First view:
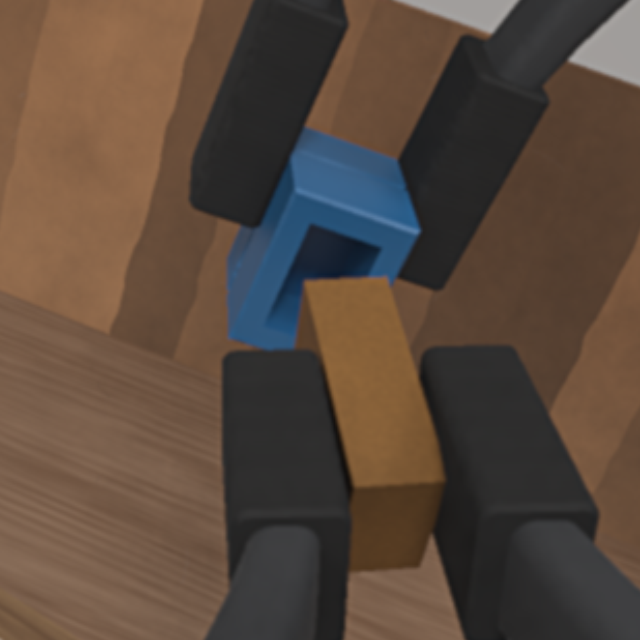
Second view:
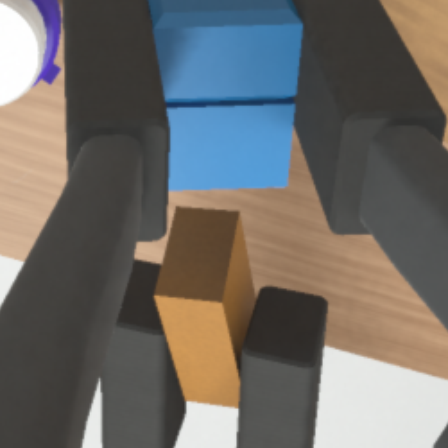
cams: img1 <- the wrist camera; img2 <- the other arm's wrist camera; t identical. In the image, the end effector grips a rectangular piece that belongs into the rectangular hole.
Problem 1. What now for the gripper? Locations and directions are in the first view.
Swing the rectangular piece's rear end 4° left and 17° toward the camera, pivoting on its tip. Twist it 18° clockwise, as seen from its rear end. Move the rectangular piece 1 mm left and 4 mm away from the camera. Then push it straight in.

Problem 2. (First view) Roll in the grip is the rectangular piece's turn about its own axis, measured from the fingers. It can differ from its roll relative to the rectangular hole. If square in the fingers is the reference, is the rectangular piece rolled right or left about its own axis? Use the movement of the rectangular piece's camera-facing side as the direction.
Right

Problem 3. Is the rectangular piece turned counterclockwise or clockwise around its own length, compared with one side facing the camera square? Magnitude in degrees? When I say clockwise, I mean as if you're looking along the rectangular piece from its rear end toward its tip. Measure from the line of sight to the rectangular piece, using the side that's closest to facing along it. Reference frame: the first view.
Clockwise, 18°
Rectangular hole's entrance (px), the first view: x=321, y=287
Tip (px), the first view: x=336, y=327
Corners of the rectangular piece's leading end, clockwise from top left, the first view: x=304, y=280, x=386, y=276, x=366, y=369, x=290, y=373
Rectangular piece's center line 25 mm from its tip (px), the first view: x=383, y=506
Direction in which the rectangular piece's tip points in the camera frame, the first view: [-0.11, -0.77, 0.63]
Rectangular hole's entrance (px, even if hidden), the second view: x=206, y=139
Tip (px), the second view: x=197, y=252
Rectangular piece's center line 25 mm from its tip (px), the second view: x=221, y=350
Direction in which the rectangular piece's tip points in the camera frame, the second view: [-0.22, -0.73, -0.65]
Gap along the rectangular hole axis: 16 mm
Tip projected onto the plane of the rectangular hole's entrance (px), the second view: x=202, y=155
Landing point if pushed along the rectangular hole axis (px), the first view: x=325, y=261

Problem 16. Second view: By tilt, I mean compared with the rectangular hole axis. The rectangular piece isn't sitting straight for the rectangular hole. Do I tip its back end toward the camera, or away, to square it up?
Toward

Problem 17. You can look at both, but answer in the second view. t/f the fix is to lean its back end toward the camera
true

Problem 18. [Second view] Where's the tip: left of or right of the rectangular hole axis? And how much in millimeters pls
0 mm
